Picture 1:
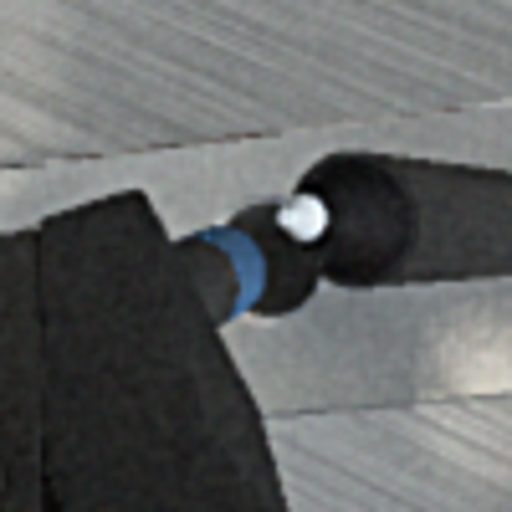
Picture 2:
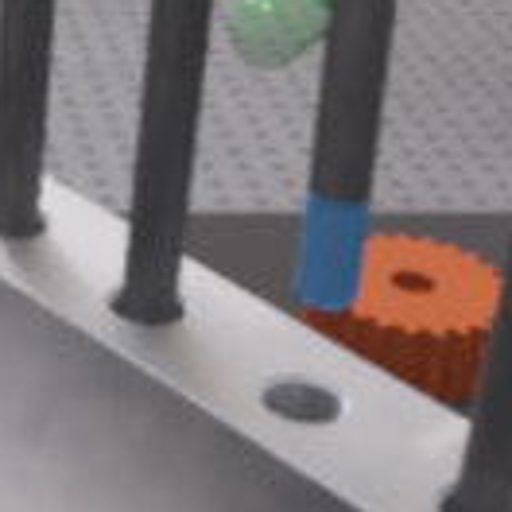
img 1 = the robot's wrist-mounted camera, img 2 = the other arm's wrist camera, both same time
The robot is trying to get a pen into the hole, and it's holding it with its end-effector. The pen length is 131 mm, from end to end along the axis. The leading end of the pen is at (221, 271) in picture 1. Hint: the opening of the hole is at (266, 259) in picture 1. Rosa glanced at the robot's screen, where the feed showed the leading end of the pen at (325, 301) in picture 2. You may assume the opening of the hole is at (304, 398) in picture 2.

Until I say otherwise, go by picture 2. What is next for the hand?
Swing the pen's rear end 2 deg to the right and 8 deg nearer to the camera, pivoting on its leading end. Then guide it straight in.
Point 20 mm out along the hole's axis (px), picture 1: (196, 261)
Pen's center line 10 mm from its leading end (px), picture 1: (199, 282)
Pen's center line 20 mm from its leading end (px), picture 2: (346, 133)
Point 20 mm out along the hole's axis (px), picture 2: (329, 249)
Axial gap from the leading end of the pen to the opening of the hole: 13 mm
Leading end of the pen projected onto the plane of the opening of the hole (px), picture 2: (309, 396)
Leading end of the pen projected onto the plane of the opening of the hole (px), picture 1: (266, 269)
